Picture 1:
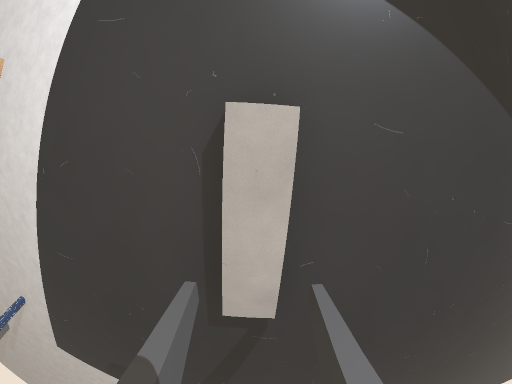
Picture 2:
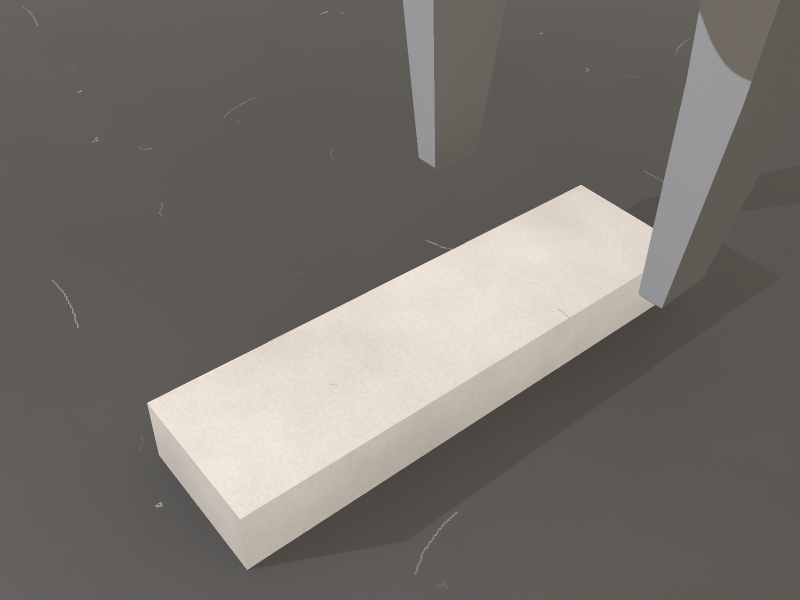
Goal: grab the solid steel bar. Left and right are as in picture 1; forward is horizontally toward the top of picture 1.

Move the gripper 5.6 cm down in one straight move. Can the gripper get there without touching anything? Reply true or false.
false
